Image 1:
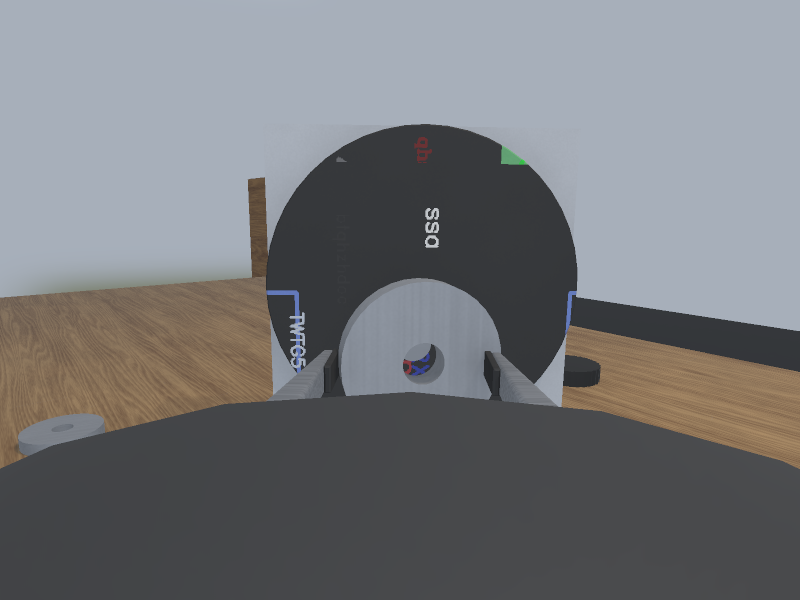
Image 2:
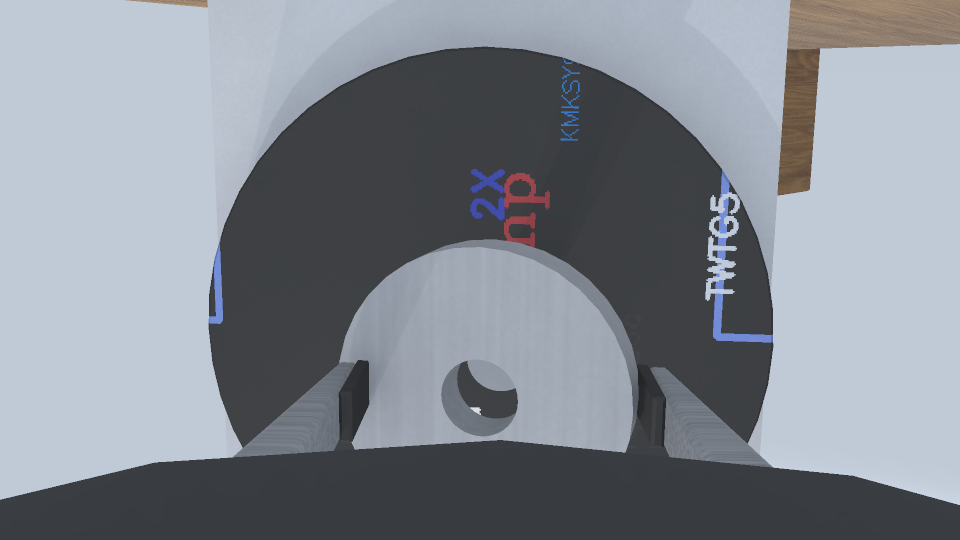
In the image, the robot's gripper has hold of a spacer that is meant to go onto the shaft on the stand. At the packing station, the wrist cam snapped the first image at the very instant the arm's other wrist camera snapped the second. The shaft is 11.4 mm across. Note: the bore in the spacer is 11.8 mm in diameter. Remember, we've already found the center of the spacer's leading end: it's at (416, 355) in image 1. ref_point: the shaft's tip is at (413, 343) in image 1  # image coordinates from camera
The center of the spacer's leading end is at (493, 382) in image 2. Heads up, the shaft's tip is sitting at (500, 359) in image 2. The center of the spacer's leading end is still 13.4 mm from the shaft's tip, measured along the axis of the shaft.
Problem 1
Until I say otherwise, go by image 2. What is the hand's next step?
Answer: Swing the spacer's rear end 10° to the right and 3° nearer to the camera, pivoting on its leading end. Then guide it straight on.
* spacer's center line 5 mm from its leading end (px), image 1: (421, 360)
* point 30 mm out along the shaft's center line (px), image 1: (421, 374)
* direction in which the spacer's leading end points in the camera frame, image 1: [-0.22, -0.17, 0.96]
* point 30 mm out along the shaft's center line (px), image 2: (482, 418)
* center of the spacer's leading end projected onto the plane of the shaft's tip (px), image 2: (500, 359)
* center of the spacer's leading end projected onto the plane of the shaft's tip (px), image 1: (413, 343)
